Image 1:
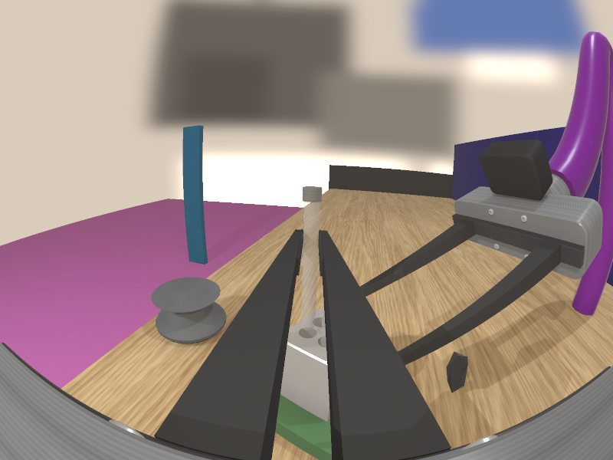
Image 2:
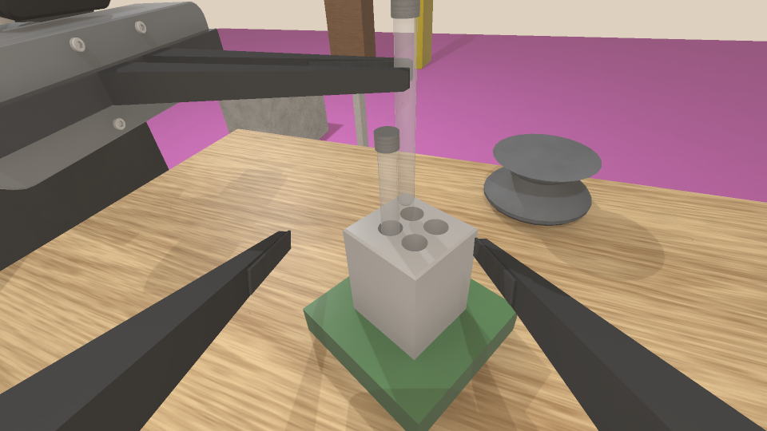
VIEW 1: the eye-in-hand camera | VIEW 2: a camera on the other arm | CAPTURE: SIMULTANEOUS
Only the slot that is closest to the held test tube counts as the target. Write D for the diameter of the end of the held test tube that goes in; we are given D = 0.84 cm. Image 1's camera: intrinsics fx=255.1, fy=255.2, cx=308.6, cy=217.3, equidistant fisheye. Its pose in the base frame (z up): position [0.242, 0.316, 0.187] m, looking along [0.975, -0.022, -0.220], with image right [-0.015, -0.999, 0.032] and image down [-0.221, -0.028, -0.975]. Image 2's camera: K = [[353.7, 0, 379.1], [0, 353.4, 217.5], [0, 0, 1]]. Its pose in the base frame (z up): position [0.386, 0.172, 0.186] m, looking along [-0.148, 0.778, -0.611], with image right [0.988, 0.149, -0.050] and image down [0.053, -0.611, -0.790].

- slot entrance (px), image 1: (307, 332)
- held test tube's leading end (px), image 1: (307, 329)
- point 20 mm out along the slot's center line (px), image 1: (308, 307)
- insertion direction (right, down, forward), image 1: [-0.03, 0.97, 0.22]
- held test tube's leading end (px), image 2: (405, 204)
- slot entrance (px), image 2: (411, 213)
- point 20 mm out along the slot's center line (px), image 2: (412, 179)
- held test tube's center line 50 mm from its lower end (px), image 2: (405, 102)
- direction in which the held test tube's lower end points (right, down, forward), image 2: [0.05, 0.79, 0.61]
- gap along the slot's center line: 5.4 mm
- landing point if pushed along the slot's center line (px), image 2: (405, 213)
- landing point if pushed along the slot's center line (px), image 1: (307, 335)
